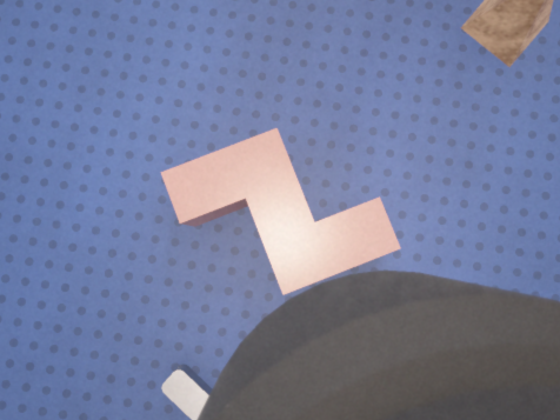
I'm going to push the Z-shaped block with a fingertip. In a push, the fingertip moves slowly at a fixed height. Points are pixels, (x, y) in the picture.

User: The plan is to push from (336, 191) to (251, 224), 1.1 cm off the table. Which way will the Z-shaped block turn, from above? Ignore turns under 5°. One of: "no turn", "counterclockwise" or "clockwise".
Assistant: no turn
